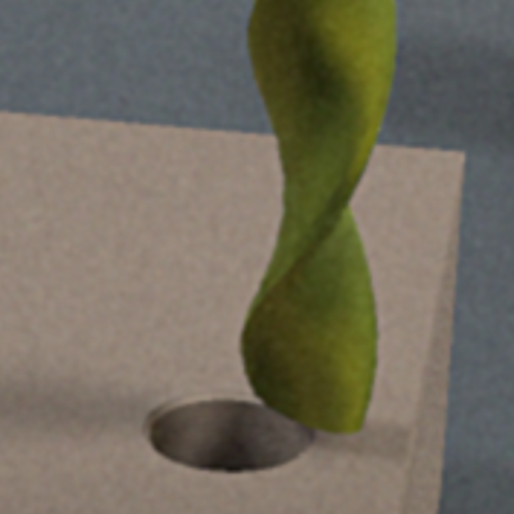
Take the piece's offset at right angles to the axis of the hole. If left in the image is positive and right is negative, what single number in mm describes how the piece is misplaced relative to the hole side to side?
-5 mm
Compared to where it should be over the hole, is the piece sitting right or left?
right
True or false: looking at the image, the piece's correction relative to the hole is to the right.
False
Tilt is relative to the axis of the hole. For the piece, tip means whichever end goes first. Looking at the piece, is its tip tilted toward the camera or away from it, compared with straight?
away
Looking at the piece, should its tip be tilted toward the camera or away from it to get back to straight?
toward
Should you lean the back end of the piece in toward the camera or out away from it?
away
